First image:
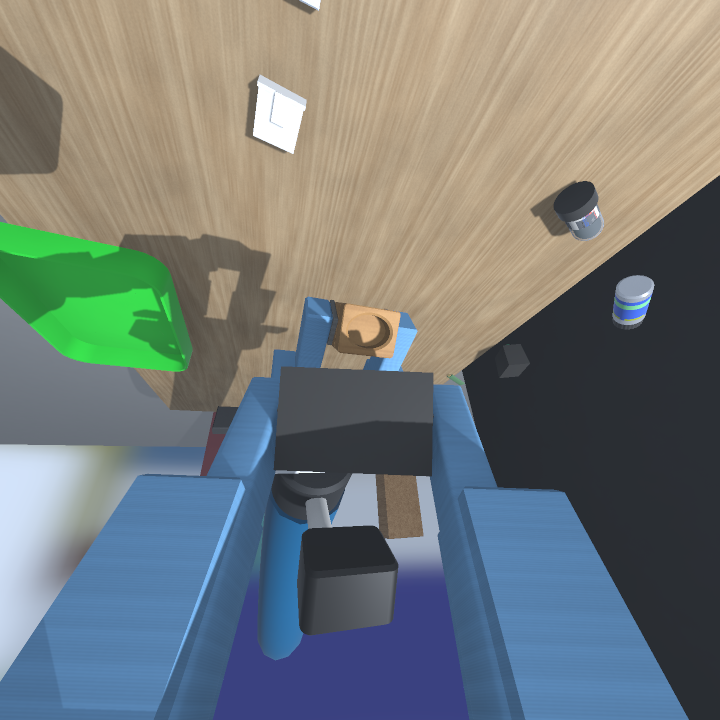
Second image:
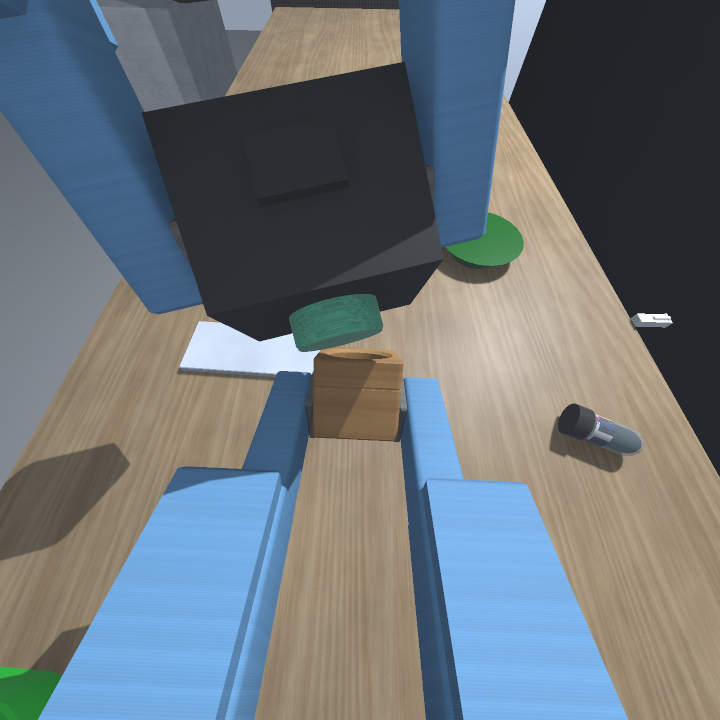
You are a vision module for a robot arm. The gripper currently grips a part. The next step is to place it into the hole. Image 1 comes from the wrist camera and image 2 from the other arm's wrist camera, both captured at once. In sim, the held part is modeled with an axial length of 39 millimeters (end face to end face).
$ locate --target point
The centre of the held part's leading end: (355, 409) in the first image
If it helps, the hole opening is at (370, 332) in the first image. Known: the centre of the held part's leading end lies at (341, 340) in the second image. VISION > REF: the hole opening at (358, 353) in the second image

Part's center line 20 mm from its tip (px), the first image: (355, 414)
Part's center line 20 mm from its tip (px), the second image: (316, 245)
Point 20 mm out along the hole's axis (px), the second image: (362, 287)
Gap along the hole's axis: 8 mm
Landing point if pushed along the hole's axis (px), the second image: (339, 381)
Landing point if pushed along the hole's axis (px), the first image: (350, 402)
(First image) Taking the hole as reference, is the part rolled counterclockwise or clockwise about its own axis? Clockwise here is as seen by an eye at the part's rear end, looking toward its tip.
Counterclockwise
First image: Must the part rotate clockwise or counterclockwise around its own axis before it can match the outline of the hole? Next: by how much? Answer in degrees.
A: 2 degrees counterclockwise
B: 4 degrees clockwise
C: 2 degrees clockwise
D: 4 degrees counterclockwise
B
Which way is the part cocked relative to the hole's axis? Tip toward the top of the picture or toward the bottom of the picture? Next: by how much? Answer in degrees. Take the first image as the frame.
Down, 19 degrees
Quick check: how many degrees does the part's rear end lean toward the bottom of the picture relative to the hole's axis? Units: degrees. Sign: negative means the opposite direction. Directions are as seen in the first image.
-19
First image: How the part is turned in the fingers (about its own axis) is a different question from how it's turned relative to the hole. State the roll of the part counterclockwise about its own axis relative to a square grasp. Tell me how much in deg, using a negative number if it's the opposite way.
0
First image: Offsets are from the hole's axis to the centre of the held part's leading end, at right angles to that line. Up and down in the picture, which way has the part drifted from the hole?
Down
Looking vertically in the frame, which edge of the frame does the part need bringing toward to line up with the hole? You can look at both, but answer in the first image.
The top edge
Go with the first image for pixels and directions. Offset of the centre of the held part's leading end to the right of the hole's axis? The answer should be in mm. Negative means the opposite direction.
-9
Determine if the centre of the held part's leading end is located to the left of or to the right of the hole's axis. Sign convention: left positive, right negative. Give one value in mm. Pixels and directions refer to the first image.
9
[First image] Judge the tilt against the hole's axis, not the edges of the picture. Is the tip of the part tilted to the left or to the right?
The tip is tilted to the right.
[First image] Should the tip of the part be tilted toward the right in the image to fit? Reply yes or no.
no
